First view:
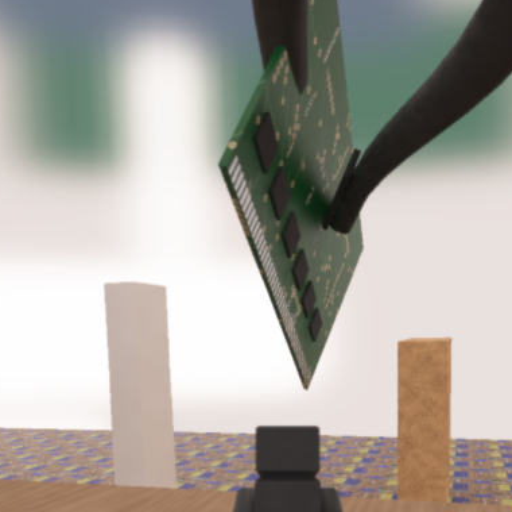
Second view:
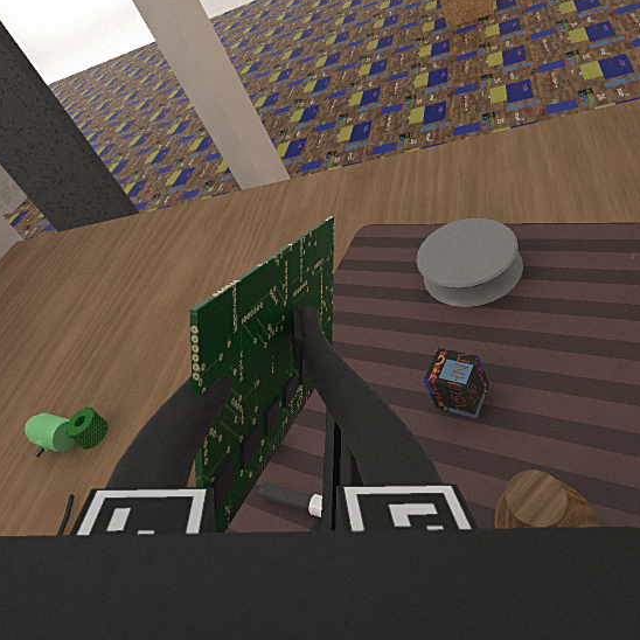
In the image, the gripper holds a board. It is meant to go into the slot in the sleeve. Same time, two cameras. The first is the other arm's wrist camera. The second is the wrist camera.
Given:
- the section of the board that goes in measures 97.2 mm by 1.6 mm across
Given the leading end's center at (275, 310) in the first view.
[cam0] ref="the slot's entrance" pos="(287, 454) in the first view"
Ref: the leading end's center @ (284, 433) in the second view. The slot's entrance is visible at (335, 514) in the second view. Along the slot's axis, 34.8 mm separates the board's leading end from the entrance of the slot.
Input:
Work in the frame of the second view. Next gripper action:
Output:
Swing the board's back end 23° to the left, pivoting on its leading end. Roll it 12° anticlockwise, as seen from its back end. Shift the board 3.5 mm to the right and 0.9 mm away from the viewer. Then slide it straight in.
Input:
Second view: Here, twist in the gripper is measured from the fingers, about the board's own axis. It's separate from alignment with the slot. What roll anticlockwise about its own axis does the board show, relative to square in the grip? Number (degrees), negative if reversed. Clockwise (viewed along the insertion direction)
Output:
-21
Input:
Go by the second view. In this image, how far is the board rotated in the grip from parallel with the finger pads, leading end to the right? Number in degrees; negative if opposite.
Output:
0
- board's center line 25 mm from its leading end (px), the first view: (311, 227)
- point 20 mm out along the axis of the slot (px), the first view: (287, 372)
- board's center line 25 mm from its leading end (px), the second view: (284, 352)
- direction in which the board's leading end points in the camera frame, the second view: [0.00, 0.98, 0.19]
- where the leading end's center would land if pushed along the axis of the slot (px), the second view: (326, 522)
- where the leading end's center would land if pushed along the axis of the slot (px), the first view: (275, 453)
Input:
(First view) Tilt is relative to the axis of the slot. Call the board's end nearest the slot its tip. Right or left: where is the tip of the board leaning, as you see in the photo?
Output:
left
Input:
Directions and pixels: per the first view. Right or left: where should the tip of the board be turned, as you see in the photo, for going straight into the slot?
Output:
right
